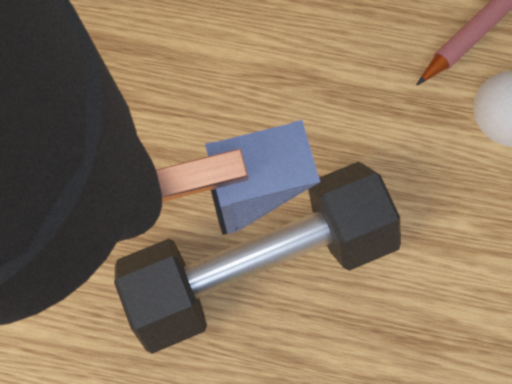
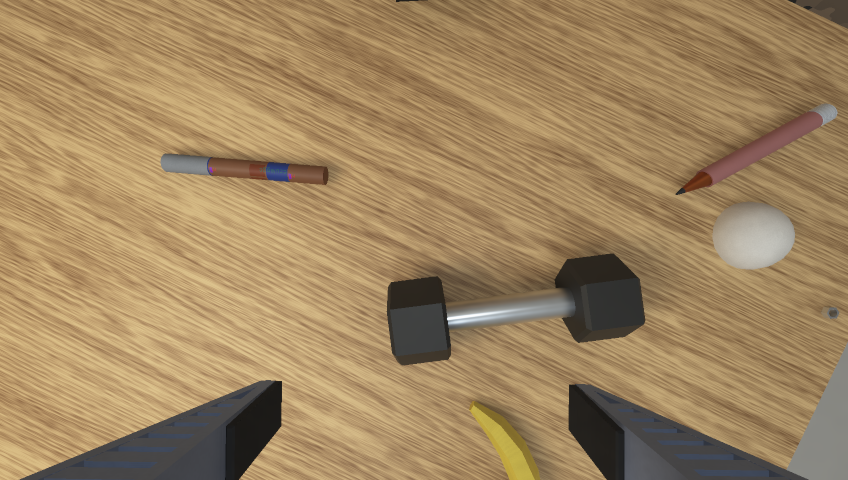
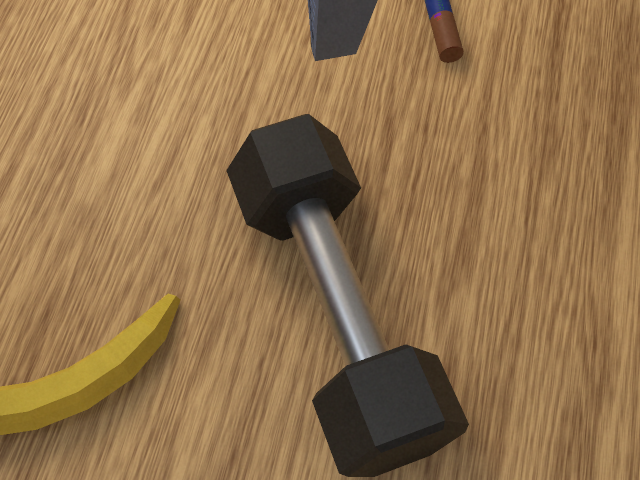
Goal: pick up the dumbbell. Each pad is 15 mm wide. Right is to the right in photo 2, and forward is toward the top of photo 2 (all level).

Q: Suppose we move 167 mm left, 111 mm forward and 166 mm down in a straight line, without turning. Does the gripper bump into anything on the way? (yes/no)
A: no
